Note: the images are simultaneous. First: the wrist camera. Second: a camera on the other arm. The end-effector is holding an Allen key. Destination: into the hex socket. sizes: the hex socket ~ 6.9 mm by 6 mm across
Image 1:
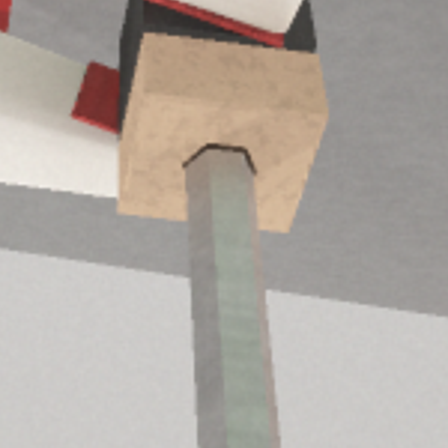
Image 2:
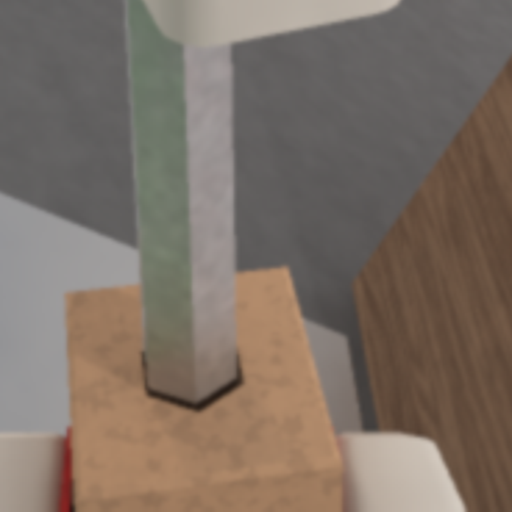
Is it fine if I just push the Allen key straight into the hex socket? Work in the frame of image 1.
Yes. It's lined up and straight, so guide it straight in.
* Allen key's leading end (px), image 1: (218, 168)
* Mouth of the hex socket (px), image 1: (219, 168)
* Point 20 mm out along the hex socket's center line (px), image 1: (233, 357)
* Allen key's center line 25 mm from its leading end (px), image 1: (237, 414)
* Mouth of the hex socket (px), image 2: (191, 367)
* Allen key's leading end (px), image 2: (189, 367)
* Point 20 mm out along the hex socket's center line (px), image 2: (181, 97)
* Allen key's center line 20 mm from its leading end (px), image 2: (179, 96)
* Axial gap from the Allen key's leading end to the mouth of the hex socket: 0.2 mm
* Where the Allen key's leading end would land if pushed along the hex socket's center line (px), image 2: (189, 369)
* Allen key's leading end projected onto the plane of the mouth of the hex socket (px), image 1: (218, 167)
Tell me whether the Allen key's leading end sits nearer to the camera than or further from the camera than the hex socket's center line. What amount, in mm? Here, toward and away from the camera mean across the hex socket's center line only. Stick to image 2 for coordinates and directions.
Nearer, 0.1 mm
